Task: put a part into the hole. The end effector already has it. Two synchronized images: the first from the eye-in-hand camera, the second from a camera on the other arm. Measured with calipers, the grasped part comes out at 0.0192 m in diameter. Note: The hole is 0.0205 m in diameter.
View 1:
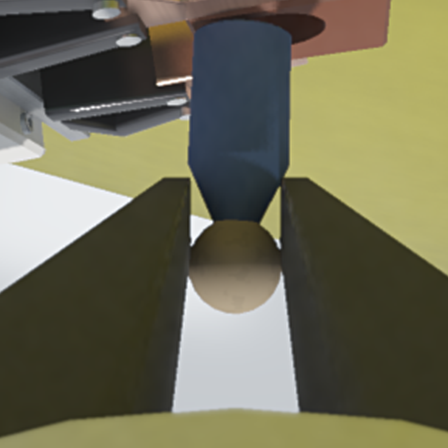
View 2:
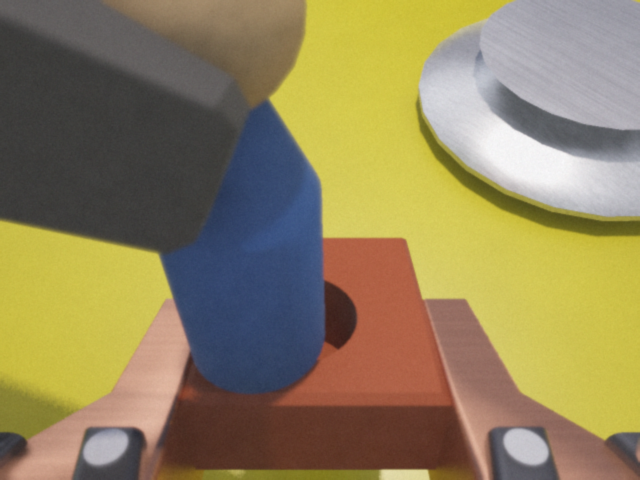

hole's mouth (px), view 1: (275,32)
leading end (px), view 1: (242,35)
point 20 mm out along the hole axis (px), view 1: (287,128)
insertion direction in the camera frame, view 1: [-0.11, -0.95, 0.30]
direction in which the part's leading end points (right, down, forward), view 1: [0.03, -0.95, 0.31]
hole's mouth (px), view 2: (291,314)
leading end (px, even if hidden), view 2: (258,336)
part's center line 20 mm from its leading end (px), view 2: (240,231)
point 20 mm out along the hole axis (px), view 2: (287,202)
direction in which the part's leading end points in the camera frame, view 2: [0.02, 0.73, 0.68]
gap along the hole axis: 1.4 mm
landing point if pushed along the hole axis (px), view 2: (259,343)
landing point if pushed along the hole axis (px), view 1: (241,29)

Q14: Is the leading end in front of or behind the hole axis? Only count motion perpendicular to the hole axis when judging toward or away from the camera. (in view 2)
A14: in front

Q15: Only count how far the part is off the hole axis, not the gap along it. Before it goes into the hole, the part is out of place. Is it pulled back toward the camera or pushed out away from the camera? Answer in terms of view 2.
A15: Pulled back

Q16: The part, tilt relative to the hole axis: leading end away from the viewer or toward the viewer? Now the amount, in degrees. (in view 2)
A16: 8 deg away

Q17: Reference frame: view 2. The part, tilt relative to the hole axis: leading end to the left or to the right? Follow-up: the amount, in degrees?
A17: 2 deg right
